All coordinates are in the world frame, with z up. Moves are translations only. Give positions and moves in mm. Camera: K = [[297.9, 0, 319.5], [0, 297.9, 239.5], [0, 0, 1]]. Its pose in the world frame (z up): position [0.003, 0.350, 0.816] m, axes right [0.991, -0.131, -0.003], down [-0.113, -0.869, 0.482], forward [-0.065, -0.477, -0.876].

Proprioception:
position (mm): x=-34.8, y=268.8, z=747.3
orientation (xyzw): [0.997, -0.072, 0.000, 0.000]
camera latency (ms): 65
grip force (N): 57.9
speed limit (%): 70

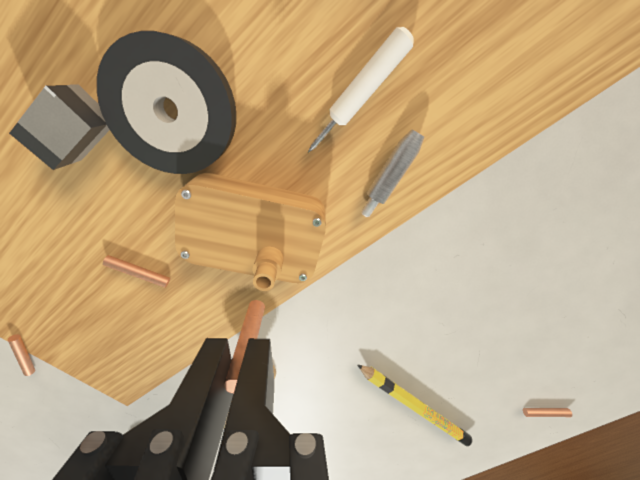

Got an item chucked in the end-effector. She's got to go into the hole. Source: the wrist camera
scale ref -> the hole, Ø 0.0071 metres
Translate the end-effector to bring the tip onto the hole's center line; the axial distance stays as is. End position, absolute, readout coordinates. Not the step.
x=-34.8, y=268.8, z=747.3
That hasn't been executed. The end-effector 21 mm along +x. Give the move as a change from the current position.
x=21.0, y=0.0, z=0.0
